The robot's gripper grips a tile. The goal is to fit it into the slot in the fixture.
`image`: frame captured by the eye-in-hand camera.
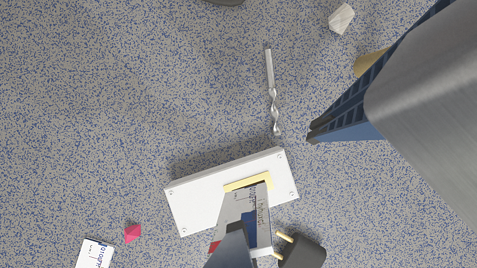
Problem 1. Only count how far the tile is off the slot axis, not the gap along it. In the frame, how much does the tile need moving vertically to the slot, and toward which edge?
9.5 mm, toward the bottom edge
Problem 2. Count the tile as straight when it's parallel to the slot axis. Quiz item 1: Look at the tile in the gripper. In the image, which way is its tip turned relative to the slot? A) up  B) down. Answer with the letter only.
A
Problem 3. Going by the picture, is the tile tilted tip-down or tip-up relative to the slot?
tip-up
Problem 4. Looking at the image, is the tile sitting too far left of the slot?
Yes
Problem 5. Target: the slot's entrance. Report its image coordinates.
(248, 187)
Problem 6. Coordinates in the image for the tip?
(245, 189)
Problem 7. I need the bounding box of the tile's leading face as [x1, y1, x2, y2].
[225, 181, 267, 197]
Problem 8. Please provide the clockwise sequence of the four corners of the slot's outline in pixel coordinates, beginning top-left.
(231, 190), (264, 179), (265, 184), (233, 195)
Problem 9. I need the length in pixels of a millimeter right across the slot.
1.2
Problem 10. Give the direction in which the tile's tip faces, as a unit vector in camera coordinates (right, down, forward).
[0.08, -0.22, 0.97]
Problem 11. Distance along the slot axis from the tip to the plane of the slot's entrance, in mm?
Unclear from this far: roughly 34 to 54 mm. A closer look would settle it.
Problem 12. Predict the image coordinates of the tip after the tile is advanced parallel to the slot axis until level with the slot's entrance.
(242, 176)
